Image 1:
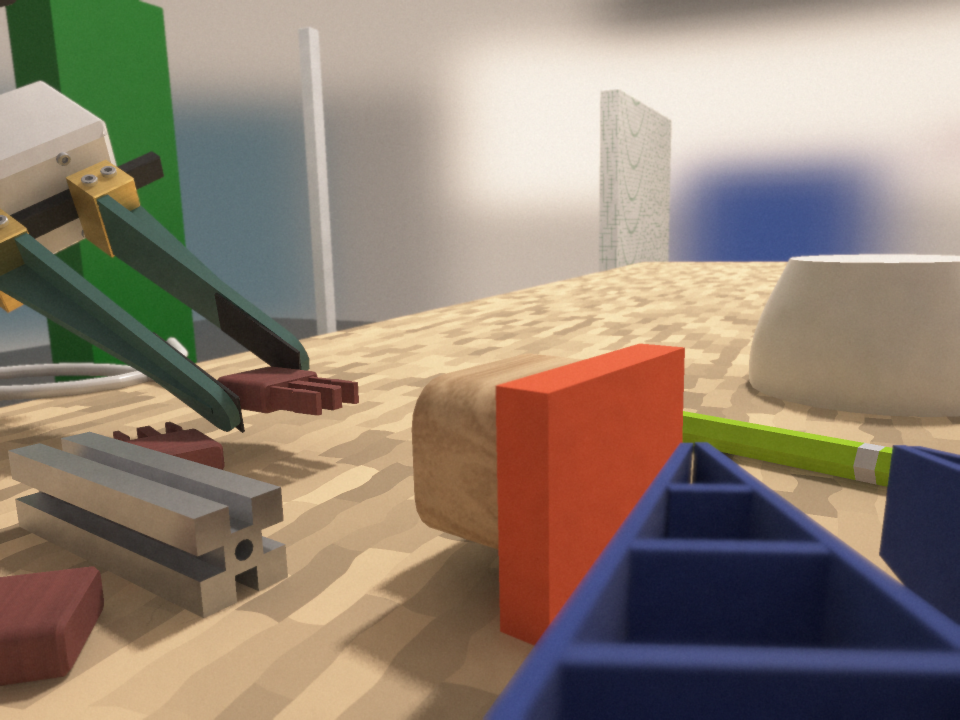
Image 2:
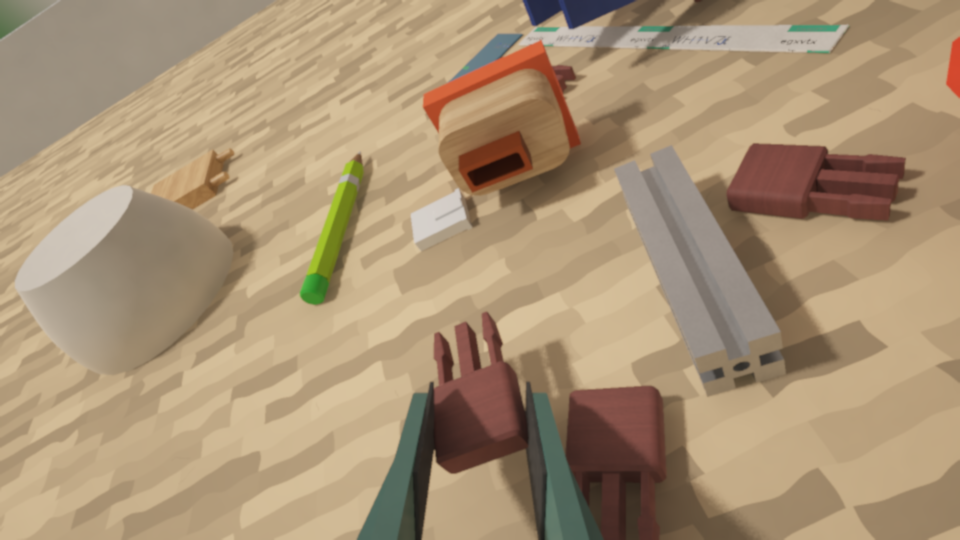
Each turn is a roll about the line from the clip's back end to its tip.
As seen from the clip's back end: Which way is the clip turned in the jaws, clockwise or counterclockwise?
counterclockwise

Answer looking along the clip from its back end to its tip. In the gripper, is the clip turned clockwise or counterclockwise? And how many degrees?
counterclockwise, 26°
